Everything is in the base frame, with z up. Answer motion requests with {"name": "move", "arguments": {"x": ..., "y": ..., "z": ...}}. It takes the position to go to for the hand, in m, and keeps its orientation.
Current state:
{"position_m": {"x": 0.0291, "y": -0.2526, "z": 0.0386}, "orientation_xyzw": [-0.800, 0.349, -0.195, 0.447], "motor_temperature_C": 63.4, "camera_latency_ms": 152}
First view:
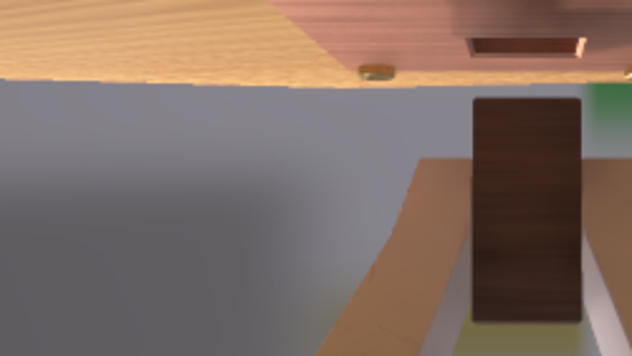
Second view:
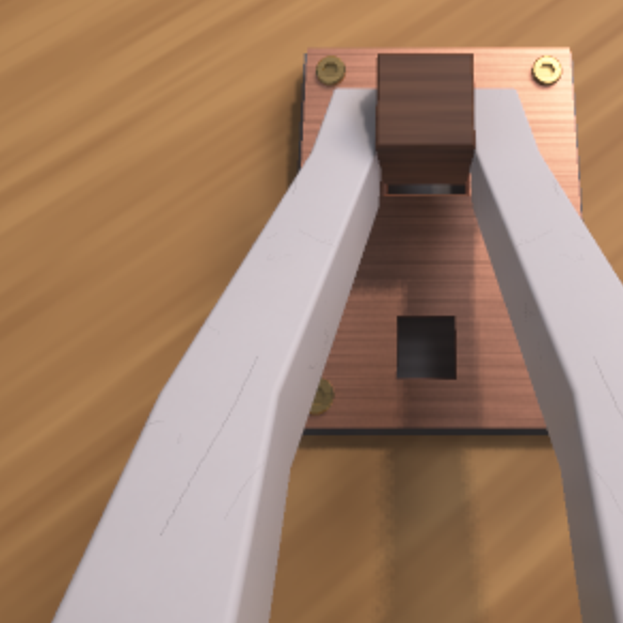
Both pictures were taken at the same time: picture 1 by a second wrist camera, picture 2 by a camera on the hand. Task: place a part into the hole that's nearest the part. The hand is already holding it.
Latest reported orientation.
[-0.800, 0.349, -0.195, 0.447]
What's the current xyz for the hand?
{"x": 0.0291, "y": -0.2526, "z": 0.0386}
